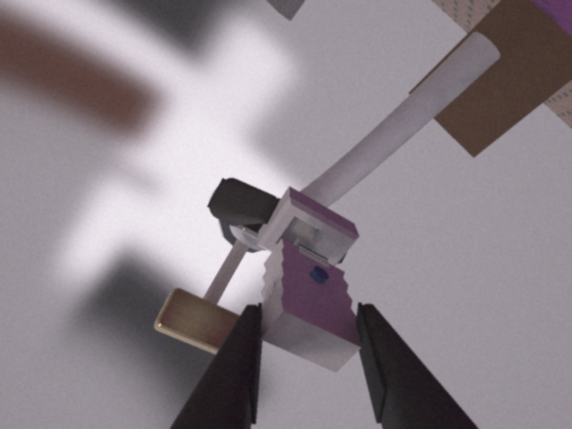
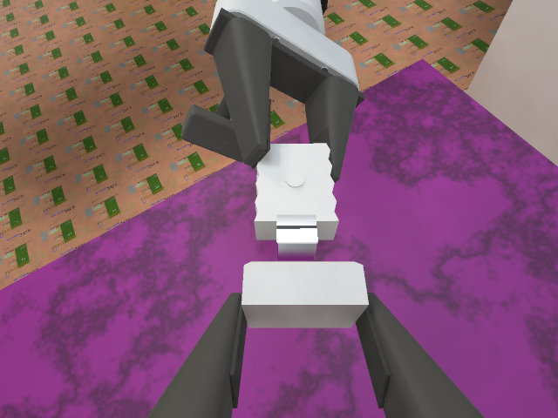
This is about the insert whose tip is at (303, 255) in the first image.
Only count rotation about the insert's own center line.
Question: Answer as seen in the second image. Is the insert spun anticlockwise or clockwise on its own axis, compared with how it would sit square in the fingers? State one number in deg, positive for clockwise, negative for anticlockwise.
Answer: -32
